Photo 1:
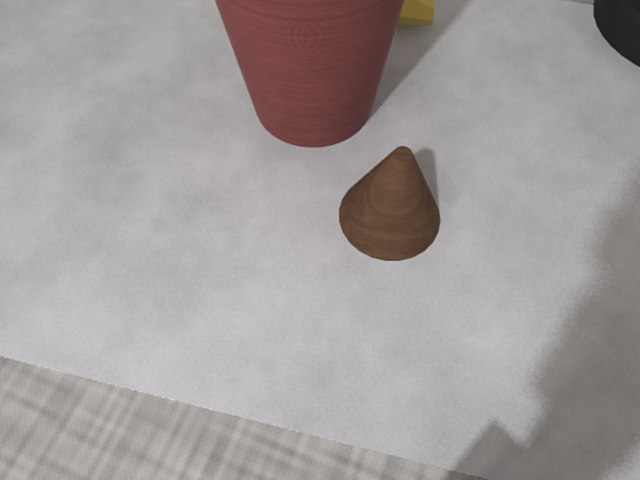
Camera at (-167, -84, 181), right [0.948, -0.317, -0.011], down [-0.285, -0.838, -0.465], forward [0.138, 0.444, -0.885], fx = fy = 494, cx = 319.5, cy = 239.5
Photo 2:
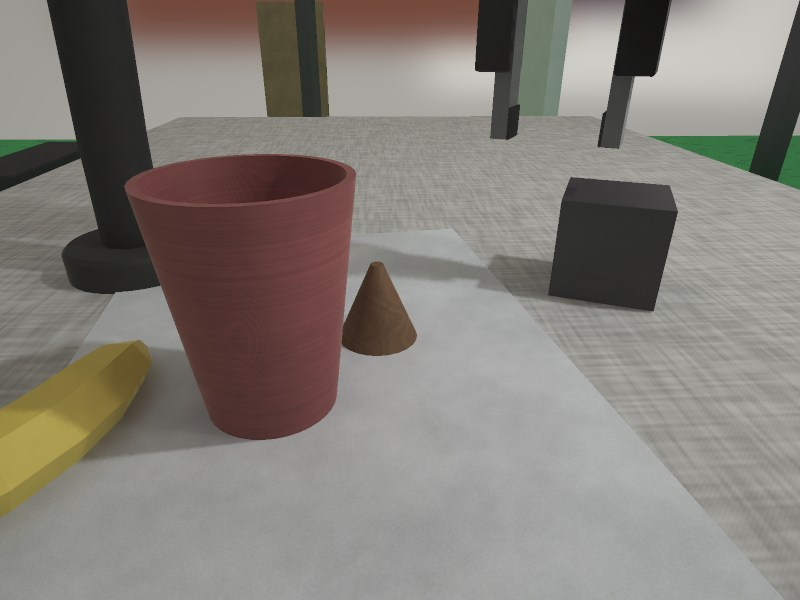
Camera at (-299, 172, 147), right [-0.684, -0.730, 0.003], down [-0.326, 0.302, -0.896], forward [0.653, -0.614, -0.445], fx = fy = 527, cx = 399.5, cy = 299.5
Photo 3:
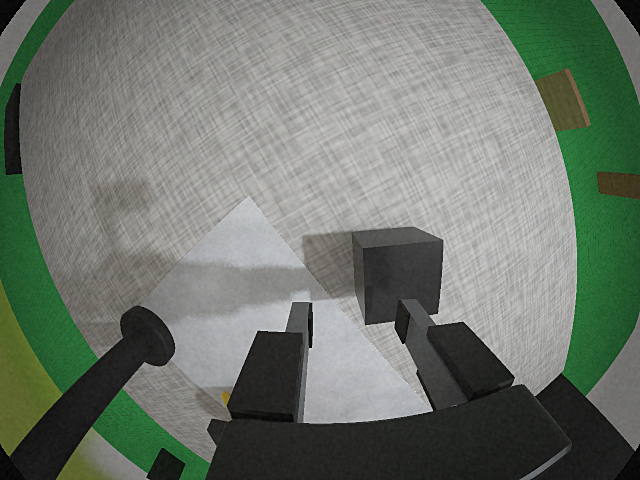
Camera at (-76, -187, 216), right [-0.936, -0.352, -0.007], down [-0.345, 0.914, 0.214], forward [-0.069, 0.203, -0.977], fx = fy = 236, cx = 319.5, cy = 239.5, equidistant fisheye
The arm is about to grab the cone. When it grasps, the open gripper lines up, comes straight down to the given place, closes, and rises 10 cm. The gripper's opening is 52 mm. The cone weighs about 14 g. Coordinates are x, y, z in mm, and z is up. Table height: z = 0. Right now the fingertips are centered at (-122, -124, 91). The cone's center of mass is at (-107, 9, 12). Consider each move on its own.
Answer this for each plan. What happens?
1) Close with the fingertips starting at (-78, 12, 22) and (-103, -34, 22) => The fingers miss it, and close on air.
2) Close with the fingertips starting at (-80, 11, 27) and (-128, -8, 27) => It's held firmly, and lifts cleanly.
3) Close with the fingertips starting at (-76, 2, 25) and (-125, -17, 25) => It slips out as the fingers close.
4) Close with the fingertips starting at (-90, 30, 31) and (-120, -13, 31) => A finger hits the cup on the way in.
